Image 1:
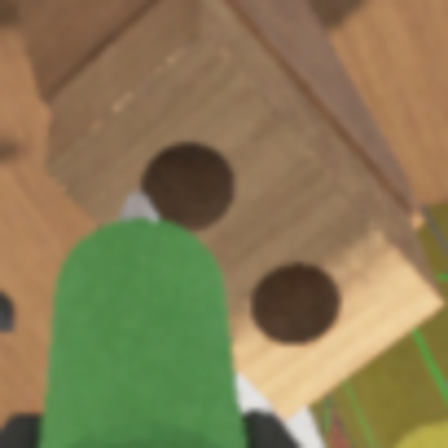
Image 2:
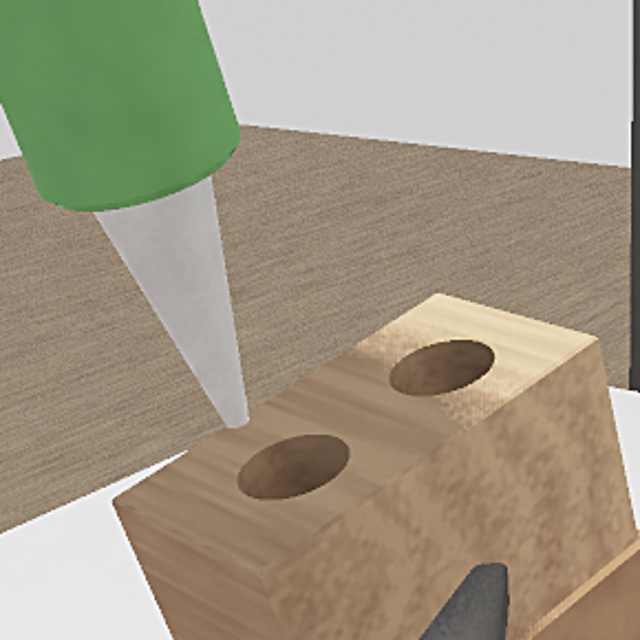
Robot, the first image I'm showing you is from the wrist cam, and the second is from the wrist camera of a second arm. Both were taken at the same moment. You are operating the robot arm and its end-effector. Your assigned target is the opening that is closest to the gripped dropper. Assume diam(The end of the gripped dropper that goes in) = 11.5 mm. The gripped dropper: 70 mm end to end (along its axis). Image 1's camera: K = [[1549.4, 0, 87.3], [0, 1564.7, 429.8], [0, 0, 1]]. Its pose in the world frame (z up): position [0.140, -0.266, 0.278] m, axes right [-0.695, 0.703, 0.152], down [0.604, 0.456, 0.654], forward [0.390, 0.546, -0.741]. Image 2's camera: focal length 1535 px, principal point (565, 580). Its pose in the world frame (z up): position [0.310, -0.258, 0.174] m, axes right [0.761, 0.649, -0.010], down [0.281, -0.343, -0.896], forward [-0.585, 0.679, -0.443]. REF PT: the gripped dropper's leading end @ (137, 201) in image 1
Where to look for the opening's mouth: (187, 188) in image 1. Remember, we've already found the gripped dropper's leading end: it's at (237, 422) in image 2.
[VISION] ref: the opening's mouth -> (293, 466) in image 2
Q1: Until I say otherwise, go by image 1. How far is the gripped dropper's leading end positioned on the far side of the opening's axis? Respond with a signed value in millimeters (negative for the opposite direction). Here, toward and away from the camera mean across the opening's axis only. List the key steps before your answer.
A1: Image 1: tip at (137, 201), opening at (187, 188)
Image 2: tip at (237, 422), opening at (293, 466)
Let g be the gap along the axis, d the offset away from image 1's camera, and s the offset to the right in image 1
s ≈ -6.3 mm
In image 1 it looks 1.0 mm out along the axis: 0.37 g + 0.93 d + 0.04 s = 1.0
In image 2 it looks 5.8 mm out along the axis: 0.87 g - 0.08 d + 0.49 s = 5.8
Solving: g = 10.0 mm, d = -2.6 mm
Answer: -2.6

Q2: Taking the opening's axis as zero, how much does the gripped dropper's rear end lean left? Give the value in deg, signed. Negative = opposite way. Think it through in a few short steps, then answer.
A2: Tip at (137, 201)
50 mm back along its center line: (141, 404)
If it were straight, that would be at (139, 404)
The difference has a component of 1.9 px right
At about 10.66 px/mm, that's 1.9 / 10.66 = 0.2 mm
Its rear end leans asin(0.2 / 50) = 0° that way
Answer: 0
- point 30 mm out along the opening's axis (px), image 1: (196, 289)
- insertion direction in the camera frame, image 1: [0.02, -0.50, 0.86]
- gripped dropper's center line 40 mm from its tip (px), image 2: (85, 13)
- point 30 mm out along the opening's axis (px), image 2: (199, 201)
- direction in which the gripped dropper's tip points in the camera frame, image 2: [0.19, 0.78, 0.59]
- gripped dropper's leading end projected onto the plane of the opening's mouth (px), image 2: (268, 504)
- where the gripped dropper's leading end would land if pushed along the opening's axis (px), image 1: (137, 171)

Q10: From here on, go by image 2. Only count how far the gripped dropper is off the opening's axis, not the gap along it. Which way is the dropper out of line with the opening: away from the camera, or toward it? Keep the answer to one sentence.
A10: It is out of line toward the camera.

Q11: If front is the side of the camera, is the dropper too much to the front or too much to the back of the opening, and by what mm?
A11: Too much to the front, 5.8 mm.
